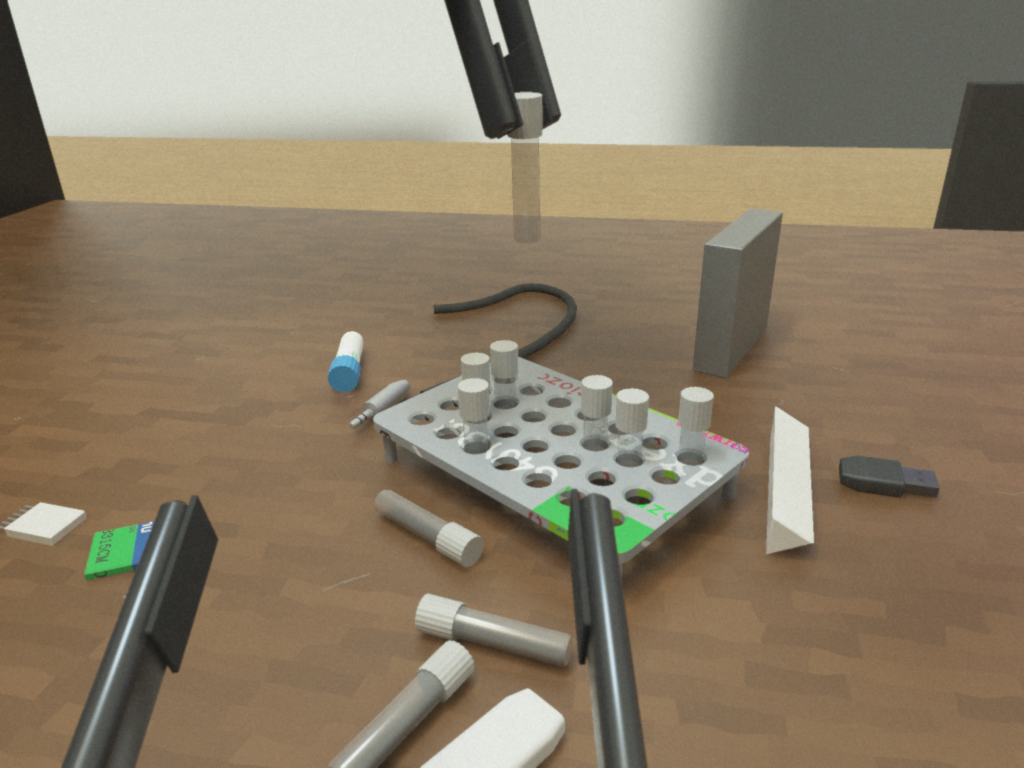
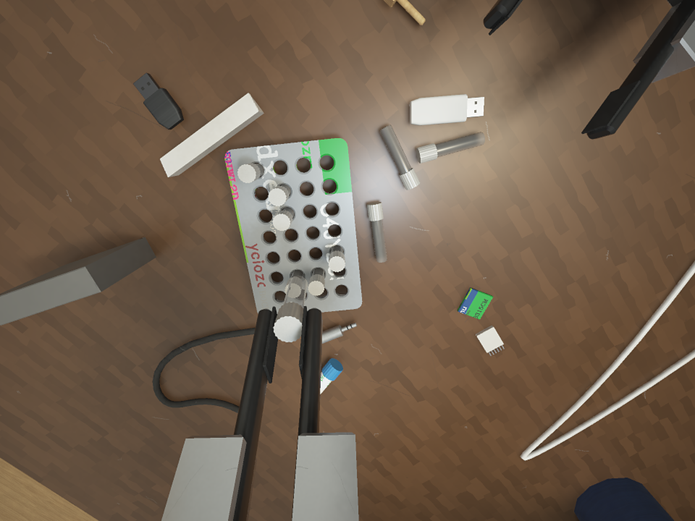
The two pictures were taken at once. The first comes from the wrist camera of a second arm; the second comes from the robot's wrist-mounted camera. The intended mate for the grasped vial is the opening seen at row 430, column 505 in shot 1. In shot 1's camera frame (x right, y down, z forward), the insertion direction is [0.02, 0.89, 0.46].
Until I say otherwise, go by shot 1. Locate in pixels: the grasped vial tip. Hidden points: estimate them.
(527, 239)
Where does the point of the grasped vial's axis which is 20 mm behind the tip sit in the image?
(525, 179)
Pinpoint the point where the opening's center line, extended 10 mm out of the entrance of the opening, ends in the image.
(505, 407)
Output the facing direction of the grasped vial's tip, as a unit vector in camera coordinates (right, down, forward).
[0.03, 0.87, 0.49]
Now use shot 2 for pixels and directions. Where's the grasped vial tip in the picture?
(298, 282)
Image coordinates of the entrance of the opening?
(315, 254)
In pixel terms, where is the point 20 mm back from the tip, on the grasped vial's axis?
(294, 299)
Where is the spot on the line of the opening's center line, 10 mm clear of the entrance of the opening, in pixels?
(314, 258)
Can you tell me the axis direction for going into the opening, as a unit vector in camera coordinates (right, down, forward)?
[-0.02, -0.33, 0.94]
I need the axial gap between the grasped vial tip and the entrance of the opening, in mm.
77.4
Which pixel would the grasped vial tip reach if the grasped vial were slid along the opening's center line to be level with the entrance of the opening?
(310, 240)
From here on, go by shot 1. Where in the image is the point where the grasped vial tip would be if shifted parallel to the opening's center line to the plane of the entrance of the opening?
(529, 437)
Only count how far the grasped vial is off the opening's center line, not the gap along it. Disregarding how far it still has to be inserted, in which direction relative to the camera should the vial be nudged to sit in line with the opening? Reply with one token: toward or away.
away
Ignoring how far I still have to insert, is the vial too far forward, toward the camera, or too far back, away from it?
It's too far forward.
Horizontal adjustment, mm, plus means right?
-9.2 mm
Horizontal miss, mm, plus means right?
9.2 mm
